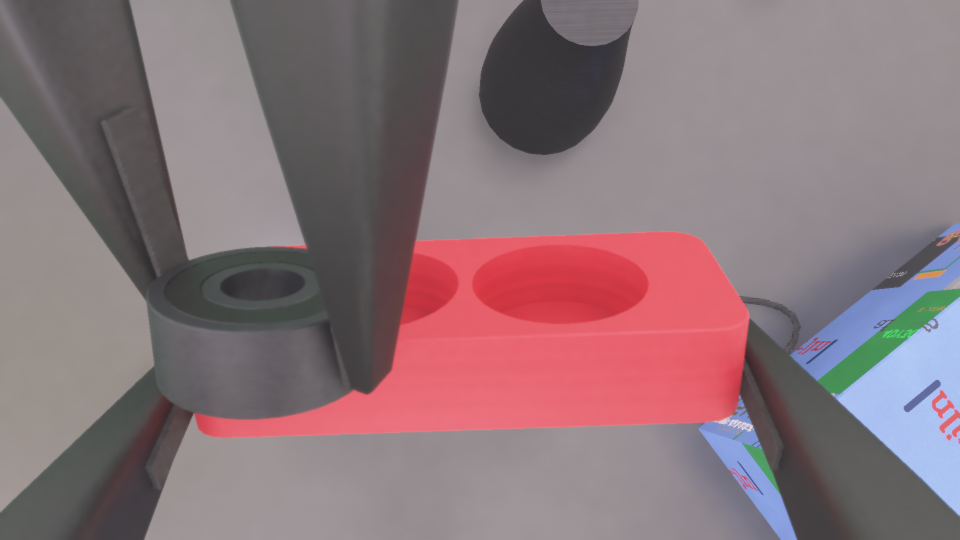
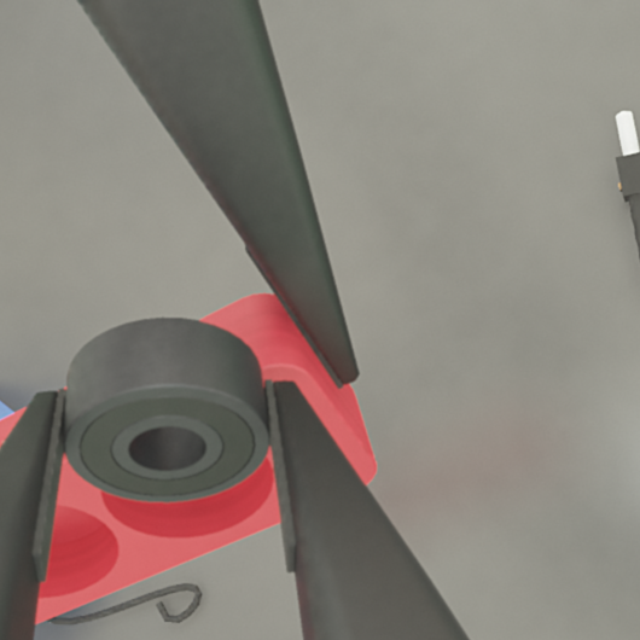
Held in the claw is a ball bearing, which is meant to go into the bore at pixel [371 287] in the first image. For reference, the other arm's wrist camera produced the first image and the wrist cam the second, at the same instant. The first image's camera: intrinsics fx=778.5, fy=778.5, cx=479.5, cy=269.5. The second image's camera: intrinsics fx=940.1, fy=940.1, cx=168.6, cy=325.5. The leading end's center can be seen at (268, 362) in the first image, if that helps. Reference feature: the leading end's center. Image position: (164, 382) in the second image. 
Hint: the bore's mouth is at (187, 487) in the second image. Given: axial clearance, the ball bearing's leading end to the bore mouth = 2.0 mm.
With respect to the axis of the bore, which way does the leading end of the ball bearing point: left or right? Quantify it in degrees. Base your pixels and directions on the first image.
left, 6°
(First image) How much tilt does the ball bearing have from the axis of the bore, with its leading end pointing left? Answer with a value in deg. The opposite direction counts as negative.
6
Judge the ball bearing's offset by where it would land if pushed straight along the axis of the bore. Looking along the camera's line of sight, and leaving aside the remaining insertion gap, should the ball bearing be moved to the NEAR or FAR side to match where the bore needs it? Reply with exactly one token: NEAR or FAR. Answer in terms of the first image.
FAR
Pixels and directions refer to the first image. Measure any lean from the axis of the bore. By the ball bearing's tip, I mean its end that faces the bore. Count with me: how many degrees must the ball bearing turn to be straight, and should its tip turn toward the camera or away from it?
2 degrees, away from the camera.
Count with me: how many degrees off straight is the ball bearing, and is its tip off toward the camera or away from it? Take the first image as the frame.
2 degrees, toward the camera.
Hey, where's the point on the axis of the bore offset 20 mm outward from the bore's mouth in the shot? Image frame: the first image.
(360, 188)
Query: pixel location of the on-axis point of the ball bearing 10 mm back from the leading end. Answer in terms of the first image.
(264, 304)
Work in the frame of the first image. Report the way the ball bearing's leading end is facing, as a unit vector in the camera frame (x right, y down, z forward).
[-0.05, 0.93, 0.37]
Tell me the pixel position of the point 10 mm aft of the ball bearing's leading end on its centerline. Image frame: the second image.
(166, 431)
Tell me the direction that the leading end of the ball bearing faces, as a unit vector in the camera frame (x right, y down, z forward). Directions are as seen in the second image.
[-0.03, -0.75, 0.66]
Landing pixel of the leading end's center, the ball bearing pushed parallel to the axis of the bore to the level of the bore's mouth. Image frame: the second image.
(163, 374)
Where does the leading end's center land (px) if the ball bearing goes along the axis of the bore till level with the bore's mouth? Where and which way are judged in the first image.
(270, 372)
